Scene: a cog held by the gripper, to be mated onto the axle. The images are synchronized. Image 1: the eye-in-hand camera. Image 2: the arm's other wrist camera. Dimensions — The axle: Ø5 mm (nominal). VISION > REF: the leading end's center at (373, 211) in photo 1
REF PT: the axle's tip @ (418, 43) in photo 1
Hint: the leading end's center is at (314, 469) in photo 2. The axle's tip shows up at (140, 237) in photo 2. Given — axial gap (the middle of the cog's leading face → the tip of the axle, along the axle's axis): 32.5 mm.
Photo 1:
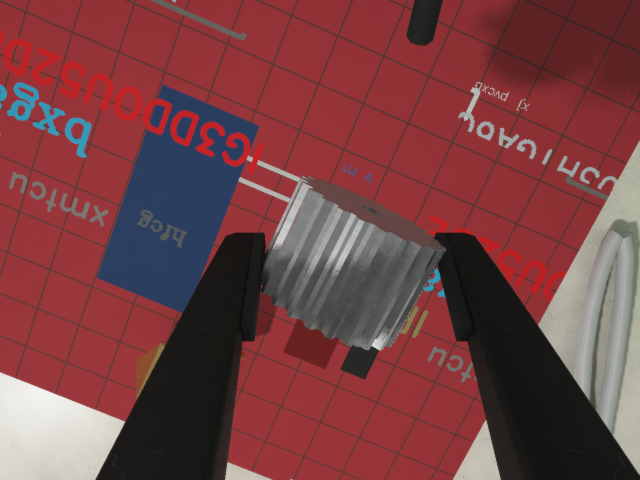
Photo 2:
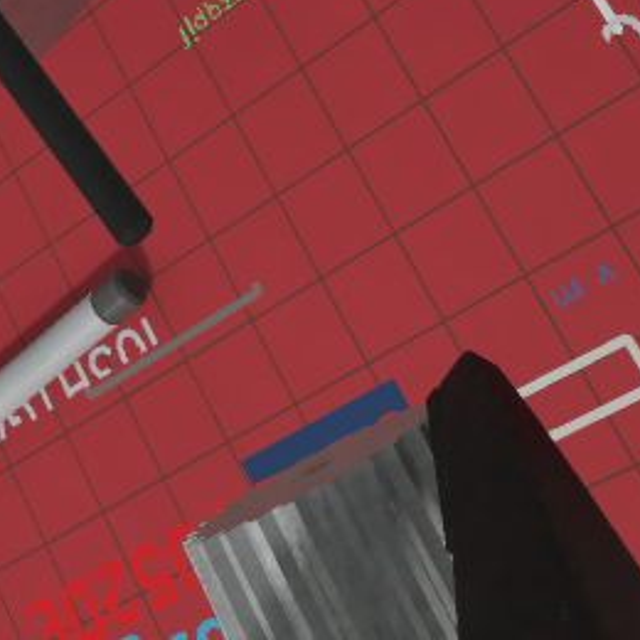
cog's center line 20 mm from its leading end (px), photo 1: (330, 295)
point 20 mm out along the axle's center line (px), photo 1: (392, 150)
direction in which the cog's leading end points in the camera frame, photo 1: [0.43, -0.87, -0.23]
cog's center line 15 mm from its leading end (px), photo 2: (378, 598)
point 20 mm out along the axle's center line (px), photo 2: (242, 377)
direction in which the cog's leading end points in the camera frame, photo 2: [-0.46, -0.87, 0.19]
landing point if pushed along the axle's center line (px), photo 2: (145, 238)
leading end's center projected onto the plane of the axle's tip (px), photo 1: (413, 44)
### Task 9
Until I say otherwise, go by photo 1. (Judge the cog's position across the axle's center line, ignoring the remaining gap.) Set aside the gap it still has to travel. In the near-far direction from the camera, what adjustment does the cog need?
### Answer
Move it nearer the camera.
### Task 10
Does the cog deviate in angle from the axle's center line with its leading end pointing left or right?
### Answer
right
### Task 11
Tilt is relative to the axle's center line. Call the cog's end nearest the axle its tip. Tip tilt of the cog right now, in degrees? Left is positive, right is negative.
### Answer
-13.3°
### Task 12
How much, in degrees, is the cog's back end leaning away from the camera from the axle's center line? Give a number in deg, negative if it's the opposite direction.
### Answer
+0.6
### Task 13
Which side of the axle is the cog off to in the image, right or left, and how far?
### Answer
Left, 0.8 mm
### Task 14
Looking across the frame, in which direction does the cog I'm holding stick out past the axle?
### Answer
To the left.
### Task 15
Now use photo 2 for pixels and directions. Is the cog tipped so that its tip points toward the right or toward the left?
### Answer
Its tip points toward the right.
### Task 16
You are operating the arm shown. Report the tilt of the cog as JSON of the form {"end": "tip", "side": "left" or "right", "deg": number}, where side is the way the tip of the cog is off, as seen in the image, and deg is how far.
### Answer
{"end": "tip", "side": "right", "deg": 10.0}
